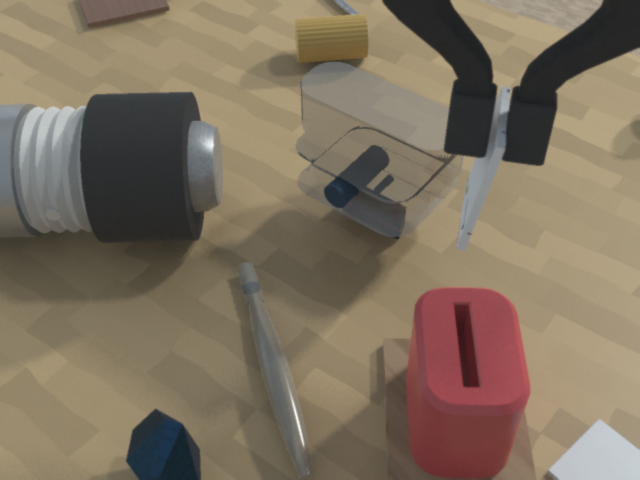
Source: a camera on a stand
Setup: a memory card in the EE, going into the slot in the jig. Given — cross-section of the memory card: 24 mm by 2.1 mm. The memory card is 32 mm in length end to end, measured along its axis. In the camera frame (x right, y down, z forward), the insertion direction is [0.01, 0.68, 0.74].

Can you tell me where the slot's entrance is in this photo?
[466, 343]
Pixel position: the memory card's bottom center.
[464, 217]
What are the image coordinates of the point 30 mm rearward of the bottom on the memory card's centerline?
[500, 122]
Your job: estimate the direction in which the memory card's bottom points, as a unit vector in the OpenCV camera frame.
[-0.14, 0.69, 0.71]
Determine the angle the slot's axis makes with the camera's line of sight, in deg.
36°
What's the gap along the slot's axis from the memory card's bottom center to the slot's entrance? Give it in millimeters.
27.3 mm
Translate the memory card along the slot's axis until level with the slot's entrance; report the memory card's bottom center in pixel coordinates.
[453, 286]
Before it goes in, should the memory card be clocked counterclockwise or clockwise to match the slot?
counterclockwise
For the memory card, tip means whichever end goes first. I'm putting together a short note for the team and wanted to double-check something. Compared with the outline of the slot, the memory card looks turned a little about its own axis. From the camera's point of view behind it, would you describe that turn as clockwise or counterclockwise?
Clockwise
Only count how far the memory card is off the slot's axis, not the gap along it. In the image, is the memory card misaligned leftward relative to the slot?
Yes
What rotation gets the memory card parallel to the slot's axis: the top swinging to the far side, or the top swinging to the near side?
Near side
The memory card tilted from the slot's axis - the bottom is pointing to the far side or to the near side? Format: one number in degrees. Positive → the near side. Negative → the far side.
3
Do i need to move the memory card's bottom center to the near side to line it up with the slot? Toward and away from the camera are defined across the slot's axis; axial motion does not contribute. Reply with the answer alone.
Yes
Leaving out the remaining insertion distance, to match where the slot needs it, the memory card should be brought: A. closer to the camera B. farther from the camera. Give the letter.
A
